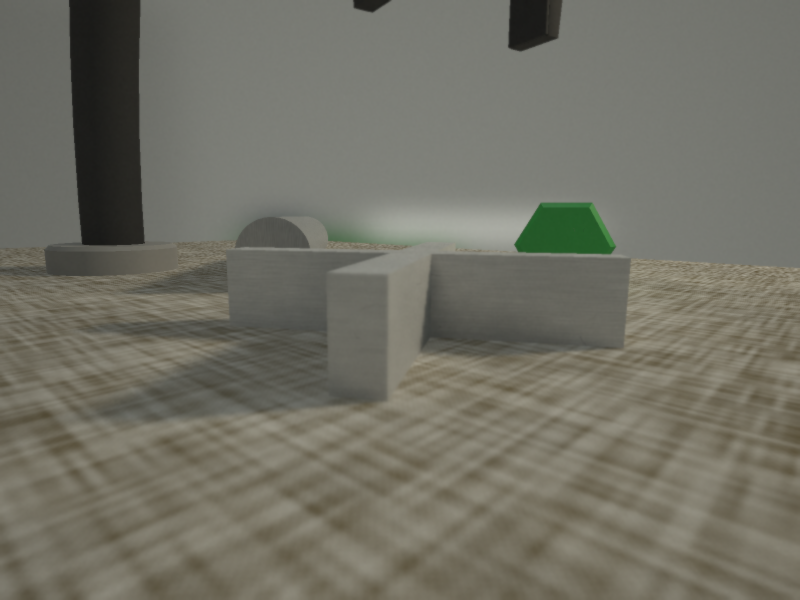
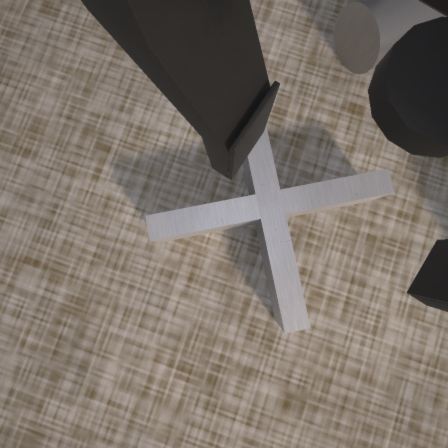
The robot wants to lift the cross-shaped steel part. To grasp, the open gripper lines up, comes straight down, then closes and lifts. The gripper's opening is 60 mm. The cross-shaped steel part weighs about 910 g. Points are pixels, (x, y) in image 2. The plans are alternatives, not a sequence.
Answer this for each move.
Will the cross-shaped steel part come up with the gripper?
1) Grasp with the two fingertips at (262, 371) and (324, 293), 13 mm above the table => No
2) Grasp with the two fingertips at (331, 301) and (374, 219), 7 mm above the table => No
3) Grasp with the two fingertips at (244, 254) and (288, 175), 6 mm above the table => Yes
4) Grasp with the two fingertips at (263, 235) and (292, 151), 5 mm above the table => No
